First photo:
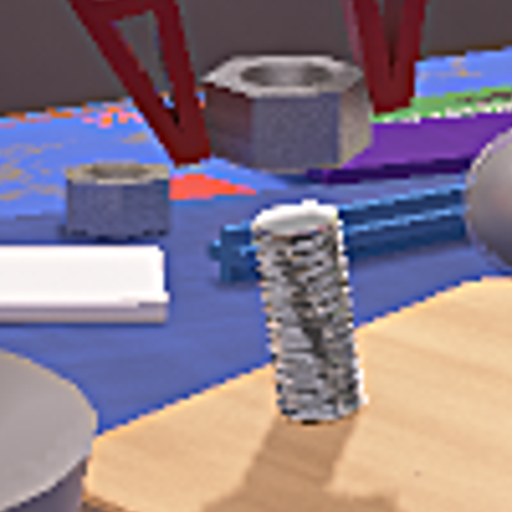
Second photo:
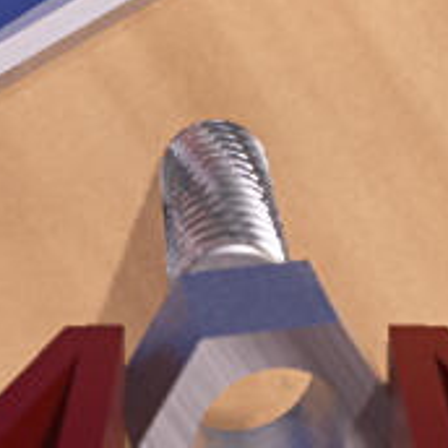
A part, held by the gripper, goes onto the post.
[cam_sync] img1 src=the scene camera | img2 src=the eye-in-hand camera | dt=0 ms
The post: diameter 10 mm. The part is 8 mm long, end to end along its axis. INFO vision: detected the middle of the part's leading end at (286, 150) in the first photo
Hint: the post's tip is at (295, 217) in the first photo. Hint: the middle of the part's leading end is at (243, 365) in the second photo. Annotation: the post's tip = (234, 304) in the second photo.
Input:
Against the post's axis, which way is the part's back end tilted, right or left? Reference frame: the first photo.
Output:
Right

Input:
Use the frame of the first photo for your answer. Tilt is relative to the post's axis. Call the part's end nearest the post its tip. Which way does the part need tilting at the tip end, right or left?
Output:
Right

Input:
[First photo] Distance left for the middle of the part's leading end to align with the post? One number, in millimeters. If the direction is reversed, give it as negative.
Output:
0
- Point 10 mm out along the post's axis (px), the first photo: (283, 131)
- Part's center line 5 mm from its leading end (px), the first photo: (286, 106)
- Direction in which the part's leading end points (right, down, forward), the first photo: [0.01, 0.96, 0.28]
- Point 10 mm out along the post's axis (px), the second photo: (245, 383)
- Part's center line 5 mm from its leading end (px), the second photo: (259, 407)
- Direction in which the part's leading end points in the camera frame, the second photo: [-0.19, -0.23, 0.95]
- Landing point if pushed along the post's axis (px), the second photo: (234, 305)
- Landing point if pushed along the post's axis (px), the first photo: (295, 217)
